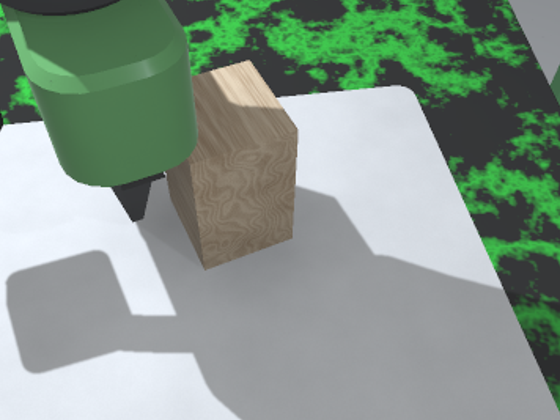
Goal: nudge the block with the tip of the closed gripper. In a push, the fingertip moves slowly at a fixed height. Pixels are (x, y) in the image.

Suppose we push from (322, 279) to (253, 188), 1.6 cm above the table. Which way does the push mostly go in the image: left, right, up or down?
up

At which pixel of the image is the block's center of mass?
(226, 168)

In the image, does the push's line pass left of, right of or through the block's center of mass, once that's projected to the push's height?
Right of it

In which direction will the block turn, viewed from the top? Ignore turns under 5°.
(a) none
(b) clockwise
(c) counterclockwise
c
